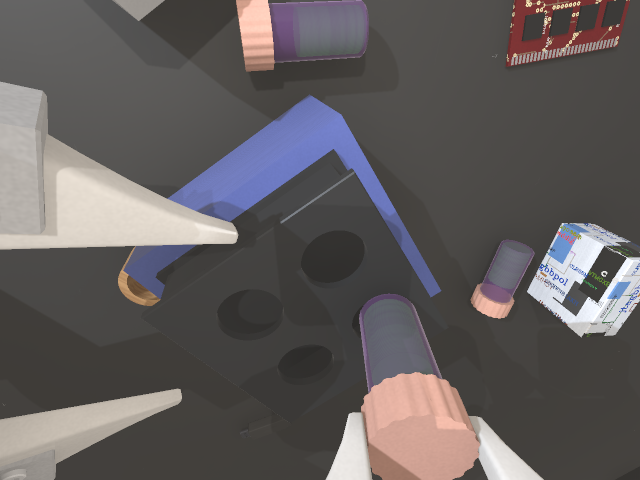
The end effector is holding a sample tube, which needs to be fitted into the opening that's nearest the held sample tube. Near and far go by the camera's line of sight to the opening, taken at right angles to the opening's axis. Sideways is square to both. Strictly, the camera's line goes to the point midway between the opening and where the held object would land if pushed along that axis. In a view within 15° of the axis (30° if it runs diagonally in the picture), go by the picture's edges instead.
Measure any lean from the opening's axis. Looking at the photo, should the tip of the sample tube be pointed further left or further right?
It should be pointed further left.

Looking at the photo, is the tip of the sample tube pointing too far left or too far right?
It's pointing too far right.

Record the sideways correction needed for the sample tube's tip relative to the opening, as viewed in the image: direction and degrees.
Left, 10°

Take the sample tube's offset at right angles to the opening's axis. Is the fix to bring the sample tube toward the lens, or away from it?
Away from the lens, 2 mm.

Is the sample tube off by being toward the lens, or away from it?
Toward the lens, 2 mm.

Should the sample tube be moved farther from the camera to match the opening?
Yes

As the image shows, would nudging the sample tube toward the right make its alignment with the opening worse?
Yes

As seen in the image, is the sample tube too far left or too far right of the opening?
Too far right

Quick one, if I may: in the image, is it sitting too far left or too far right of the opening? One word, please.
right

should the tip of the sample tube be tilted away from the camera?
no

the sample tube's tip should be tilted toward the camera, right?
yes
